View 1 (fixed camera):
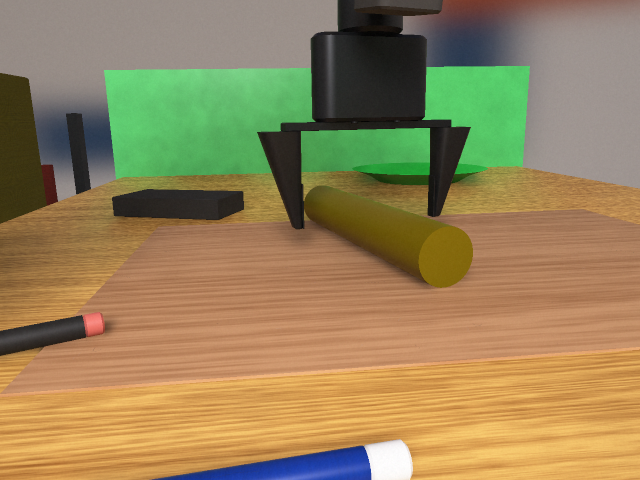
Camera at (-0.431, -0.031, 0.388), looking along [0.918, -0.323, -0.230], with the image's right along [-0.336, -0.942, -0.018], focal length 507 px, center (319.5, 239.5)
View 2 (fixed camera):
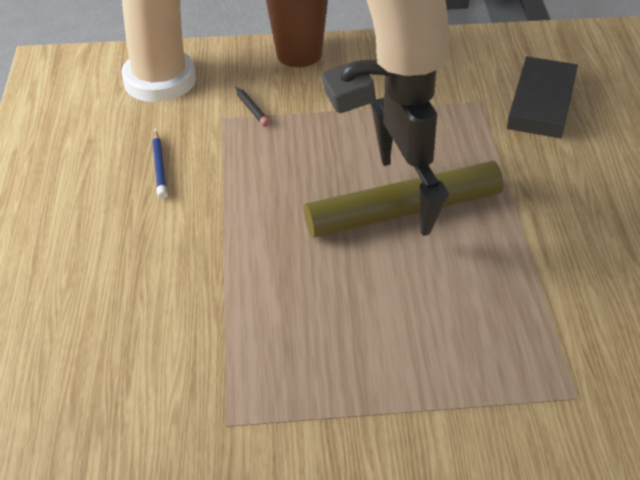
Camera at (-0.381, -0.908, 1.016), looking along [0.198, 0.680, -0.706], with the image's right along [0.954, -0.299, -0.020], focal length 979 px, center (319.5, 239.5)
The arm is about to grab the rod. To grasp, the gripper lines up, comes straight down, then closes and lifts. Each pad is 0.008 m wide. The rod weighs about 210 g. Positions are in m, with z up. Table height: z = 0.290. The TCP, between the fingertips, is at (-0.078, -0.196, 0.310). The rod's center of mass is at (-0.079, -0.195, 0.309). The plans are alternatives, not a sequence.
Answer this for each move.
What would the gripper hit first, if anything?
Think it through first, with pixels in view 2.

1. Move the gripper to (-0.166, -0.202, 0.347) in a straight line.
Path of the gripper's tip: (404, 197) to (327, 192)
Height above the table: 0.020 m to 0.057 m
Nothing is in the way.
Answer: Nothing

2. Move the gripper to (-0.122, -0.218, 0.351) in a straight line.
Path of the gripper's tip: (404, 197) to (373, 191)
Height above the table: 0.020 m to 0.061 m
Nothing is in the way.
Answer: Nothing

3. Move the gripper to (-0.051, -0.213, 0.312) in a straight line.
Path of the gripper's tip: (404, 197) to (435, 201)
Height above the table: 0.020 m to 0.022 m
Nothing is in the way.
Answer: Nothing
